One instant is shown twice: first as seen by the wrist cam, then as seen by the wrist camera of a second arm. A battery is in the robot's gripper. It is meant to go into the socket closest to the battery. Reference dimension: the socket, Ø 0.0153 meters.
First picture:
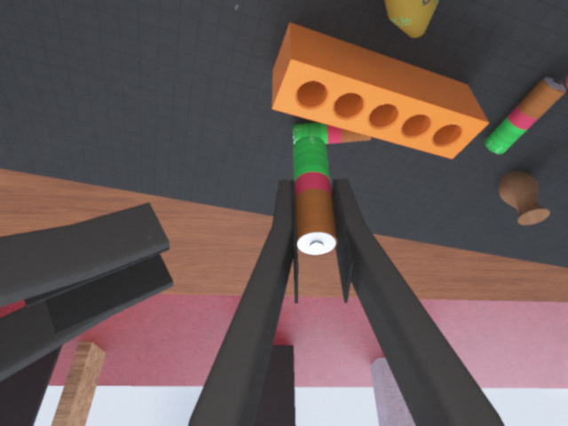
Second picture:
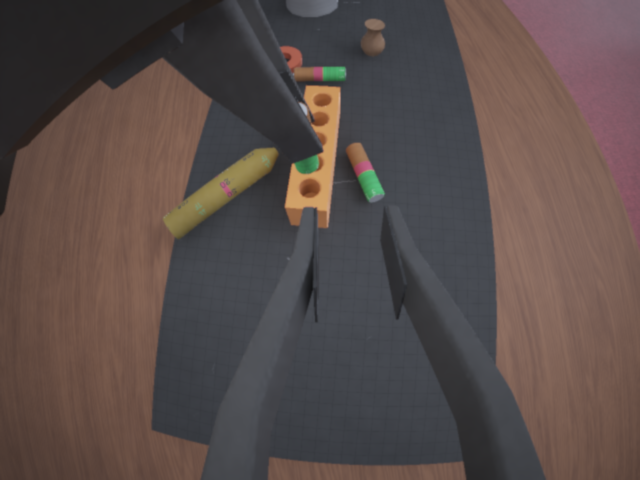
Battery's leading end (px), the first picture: (309, 148)
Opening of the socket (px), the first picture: (312, 95)
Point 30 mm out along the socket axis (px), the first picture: (316, 136)
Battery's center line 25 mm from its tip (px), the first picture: (312, 190)
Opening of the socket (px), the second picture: (309, 187)
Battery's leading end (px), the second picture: (306, 164)
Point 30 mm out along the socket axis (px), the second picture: (306, 166)
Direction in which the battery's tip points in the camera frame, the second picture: [0.09, 0.29, 0.95]
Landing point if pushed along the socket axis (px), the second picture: (310, 191)
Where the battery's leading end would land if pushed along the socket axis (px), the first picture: (305, 96)
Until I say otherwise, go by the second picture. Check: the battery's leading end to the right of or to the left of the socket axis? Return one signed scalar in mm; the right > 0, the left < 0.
1
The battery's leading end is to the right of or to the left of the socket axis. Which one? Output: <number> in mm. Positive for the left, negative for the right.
-1
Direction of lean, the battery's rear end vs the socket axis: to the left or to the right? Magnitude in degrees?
3° left
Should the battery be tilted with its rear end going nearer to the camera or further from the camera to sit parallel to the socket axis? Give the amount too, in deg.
1° further
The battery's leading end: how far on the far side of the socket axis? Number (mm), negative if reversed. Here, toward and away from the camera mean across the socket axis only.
-3
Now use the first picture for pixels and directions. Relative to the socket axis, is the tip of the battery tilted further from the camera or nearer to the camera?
Further
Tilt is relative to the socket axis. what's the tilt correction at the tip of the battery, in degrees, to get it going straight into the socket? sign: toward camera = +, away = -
+3°
